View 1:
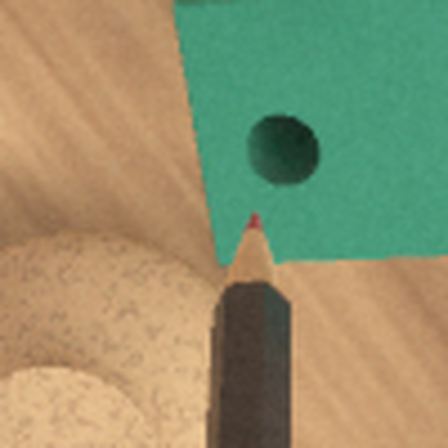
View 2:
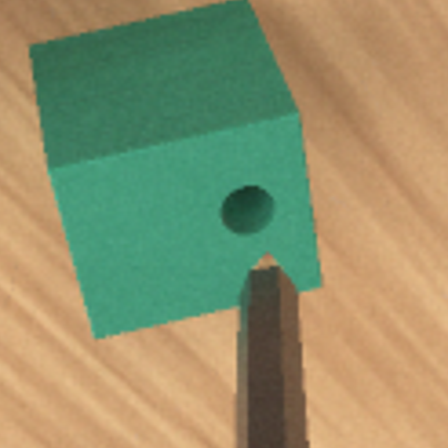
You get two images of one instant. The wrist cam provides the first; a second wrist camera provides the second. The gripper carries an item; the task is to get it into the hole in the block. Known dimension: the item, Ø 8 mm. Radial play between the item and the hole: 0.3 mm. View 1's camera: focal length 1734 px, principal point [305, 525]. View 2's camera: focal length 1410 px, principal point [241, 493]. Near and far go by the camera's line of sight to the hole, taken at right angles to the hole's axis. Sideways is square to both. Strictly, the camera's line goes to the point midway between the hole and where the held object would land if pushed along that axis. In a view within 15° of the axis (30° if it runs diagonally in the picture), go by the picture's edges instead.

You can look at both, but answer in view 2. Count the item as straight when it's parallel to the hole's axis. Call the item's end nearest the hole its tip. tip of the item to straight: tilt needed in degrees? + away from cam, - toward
-16°
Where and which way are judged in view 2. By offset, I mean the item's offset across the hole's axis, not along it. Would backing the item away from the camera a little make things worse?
No
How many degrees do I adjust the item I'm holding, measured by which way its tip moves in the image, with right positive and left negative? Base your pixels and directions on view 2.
-6°
